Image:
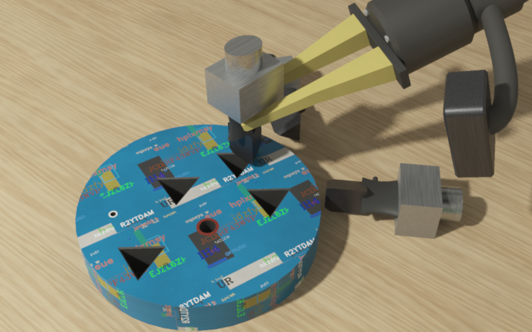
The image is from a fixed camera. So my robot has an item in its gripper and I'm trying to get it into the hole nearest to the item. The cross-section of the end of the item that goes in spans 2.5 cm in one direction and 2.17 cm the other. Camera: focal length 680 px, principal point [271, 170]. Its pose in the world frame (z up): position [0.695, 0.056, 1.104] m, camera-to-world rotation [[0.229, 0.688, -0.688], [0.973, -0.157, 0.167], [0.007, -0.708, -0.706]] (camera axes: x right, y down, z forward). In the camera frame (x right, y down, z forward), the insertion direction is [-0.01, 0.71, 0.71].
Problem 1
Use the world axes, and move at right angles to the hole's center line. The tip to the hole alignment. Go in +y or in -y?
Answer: -y

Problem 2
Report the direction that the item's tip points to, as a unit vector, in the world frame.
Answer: [0.03, 0.01, -1.00]

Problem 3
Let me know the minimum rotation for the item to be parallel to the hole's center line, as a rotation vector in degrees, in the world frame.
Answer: [-1, 2, 0]

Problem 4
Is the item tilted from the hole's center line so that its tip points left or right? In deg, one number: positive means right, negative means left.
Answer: 1

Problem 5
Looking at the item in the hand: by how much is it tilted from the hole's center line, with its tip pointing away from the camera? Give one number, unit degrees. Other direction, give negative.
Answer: -2

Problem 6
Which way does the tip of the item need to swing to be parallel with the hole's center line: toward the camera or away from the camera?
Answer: Away

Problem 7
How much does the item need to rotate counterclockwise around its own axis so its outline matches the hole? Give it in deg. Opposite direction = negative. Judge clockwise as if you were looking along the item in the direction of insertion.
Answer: -13

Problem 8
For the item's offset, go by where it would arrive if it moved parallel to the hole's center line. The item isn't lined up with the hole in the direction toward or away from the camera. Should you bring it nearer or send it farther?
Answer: Nearer
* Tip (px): [248, 155]
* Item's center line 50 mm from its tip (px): [245, 102]
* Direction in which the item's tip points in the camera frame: [0.01, 0.73, 0.69]
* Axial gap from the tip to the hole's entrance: 2 mm
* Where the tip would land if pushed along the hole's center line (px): [248, 157]
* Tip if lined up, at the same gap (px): [237, 158]
